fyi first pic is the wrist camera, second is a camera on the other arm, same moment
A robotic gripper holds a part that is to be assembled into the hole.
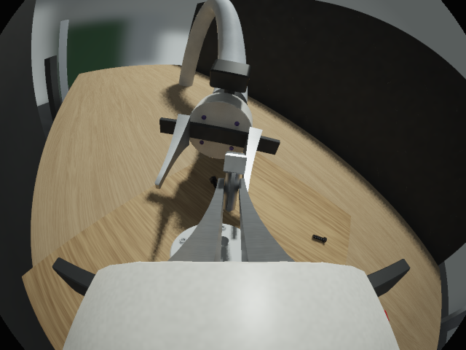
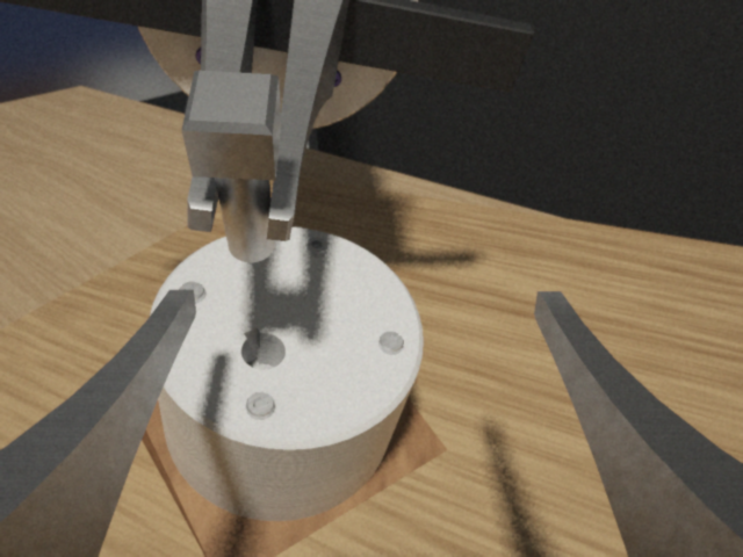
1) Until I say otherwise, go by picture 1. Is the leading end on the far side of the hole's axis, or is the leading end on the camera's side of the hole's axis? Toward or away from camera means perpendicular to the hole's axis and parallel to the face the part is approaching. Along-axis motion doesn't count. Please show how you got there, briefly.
Picture 1: leading end at [228, 207], hole at [222, 240]
Picture 2: leading end at [251, 243], hole at [263, 351]
Let g be the gap along the axis, d the offset away from picture 1's camera, and s the offset to the right in picture 1
s ≈ 3.4 mm
In picture 1 it looks 20.7 mm out along the axis: 0.71 g + 0.7 d - 0.01 s = 20.7
In picture 2 it looks 19.4 mm out along the axis: 0.56 g - 0.83 d + 0.02 s = 19.4
Solving: g = 31.3 mm, d = -2.2 mm
So: Camera's side
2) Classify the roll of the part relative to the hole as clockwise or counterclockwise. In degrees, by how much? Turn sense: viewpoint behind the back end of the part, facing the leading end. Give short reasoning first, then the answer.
Across its leading end, its midline runs from [221, 206] to [235, 208]
Matched to the hole, that would run from [222, 208] to [234, 206]
So it's rolled about 33° clockwise
So: Clockwise, 33 deg
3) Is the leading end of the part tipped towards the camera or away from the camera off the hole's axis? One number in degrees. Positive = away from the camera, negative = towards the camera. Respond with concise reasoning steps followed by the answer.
If it were straight, the part would be seen about 57° from end-on
It's seen about 65° from end-on
Its back end leans 65 - 57 = 8° away from the camera, so its leading end points towards the camera
So: -8
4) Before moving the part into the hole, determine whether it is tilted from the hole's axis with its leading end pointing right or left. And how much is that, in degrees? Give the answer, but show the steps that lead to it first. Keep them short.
Leading end at [228, 207]
30 mm back along its center line: [235, 160]
If it were straight, that would be at [230, 161]
The difference has a component of 4.6 px right
At about 1.77 px/mm, that's 4.6 / 1.77 = 2.6 mm
Its back end leans asin(2.6 / 30) = 5° that way, so its leading end points left
So: Left, 5 deg
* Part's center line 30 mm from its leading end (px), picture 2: [234, 119]
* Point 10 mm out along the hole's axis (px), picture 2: [265, 323]
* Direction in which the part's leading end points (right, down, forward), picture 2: [-0.08, 0.54, 0.84]
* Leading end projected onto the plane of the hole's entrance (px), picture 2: [248, 341]
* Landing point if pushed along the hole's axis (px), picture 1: [227, 242]
